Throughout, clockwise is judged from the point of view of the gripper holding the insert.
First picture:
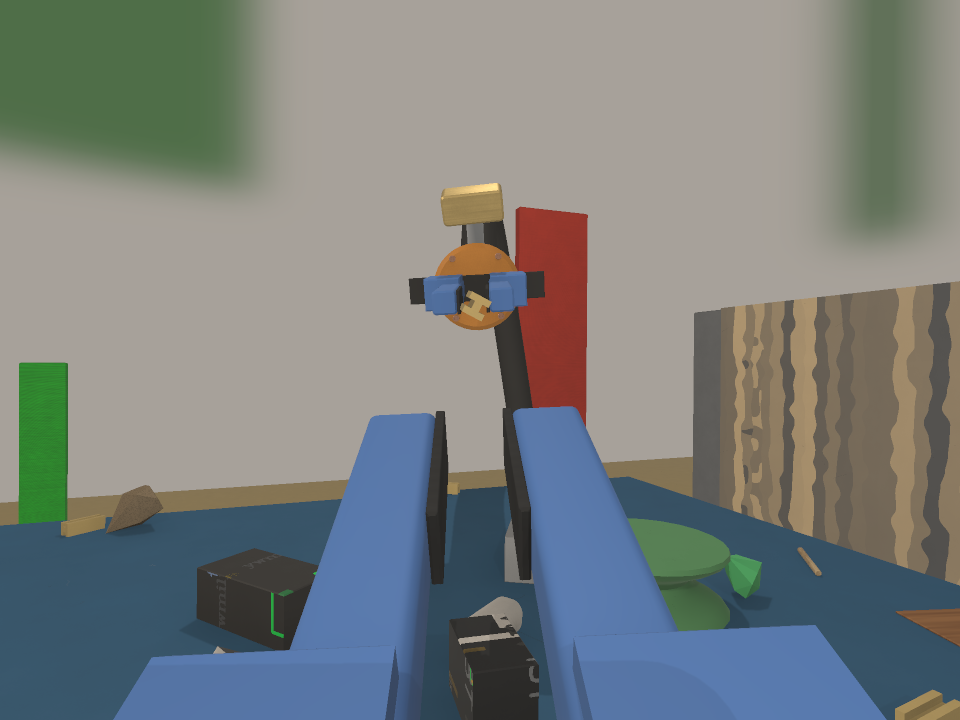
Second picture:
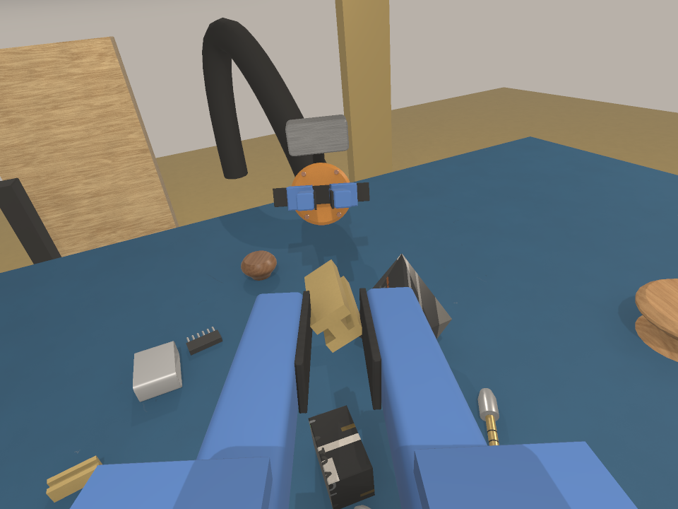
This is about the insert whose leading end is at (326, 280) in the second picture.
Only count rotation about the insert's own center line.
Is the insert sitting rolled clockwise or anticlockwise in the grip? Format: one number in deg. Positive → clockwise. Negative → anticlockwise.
-31

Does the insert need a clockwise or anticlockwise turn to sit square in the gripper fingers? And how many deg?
31 deg clockwise
